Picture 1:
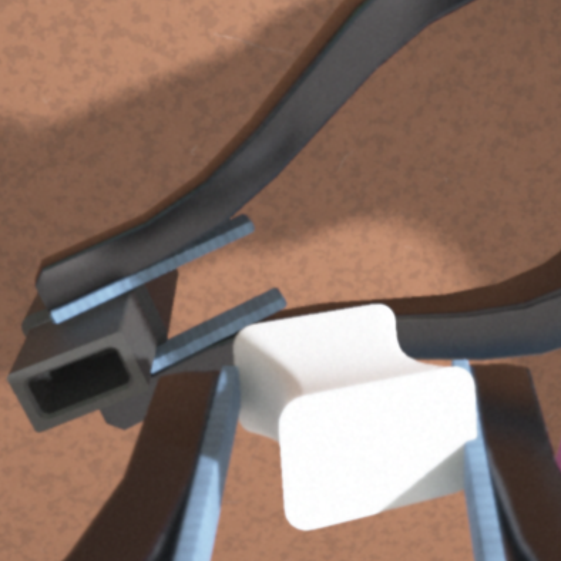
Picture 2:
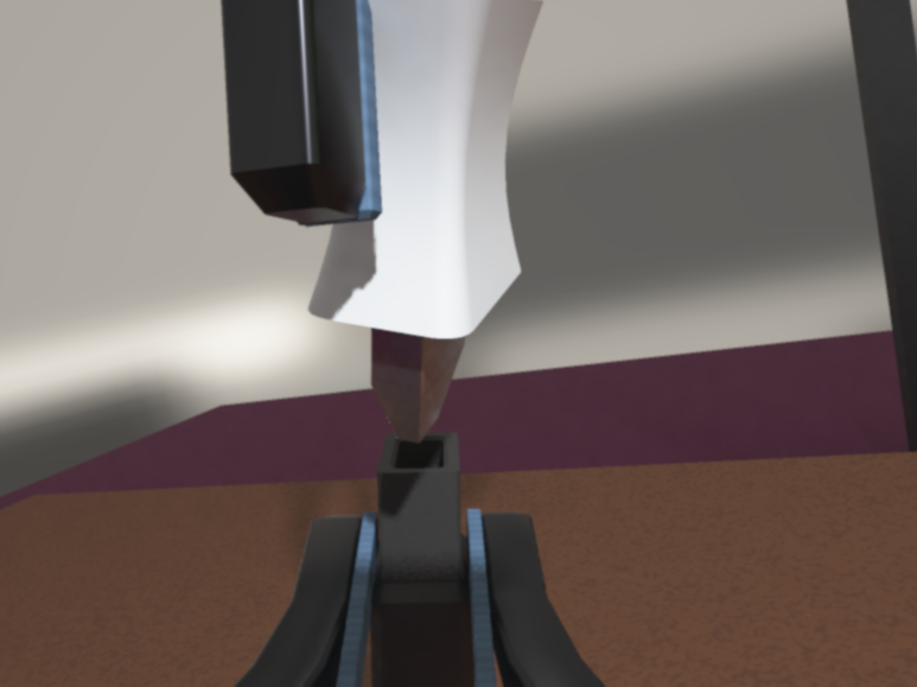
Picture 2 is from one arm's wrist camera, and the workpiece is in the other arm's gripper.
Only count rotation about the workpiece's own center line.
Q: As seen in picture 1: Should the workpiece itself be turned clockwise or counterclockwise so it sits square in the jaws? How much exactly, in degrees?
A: Clockwise, 2°
